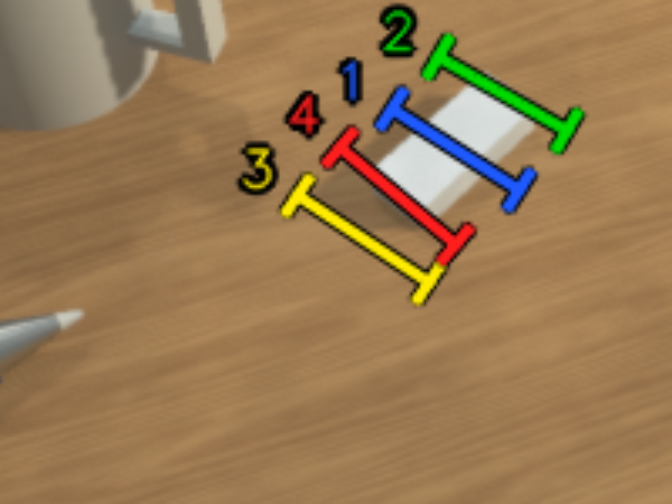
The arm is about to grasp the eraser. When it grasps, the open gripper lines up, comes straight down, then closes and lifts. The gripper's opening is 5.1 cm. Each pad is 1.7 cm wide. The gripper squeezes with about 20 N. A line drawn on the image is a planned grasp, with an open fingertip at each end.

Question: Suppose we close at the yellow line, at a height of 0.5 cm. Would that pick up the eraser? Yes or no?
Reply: No
